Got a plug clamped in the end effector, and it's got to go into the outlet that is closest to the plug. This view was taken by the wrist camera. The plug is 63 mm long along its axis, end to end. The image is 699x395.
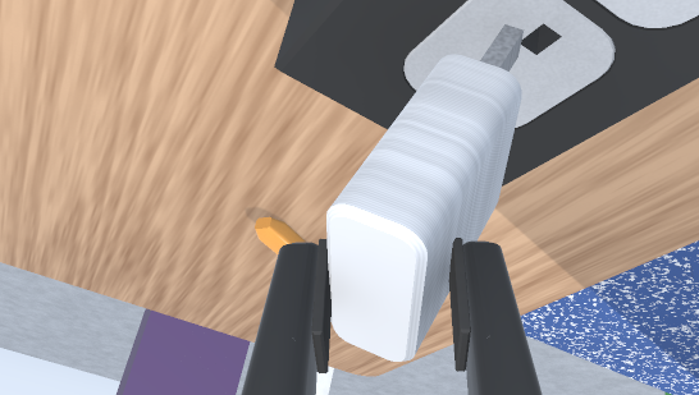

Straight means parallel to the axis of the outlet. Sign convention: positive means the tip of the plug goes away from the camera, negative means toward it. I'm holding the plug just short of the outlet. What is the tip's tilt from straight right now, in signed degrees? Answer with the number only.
13.7

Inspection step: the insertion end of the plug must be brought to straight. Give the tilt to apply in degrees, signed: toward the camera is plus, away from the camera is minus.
13.7°

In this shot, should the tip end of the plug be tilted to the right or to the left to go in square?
It should be tilted to the left.

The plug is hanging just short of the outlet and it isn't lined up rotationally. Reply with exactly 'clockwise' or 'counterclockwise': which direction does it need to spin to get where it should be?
clockwise

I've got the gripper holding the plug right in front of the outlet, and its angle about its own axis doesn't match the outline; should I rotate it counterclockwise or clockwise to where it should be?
Rotate it 34.7° clockwise.
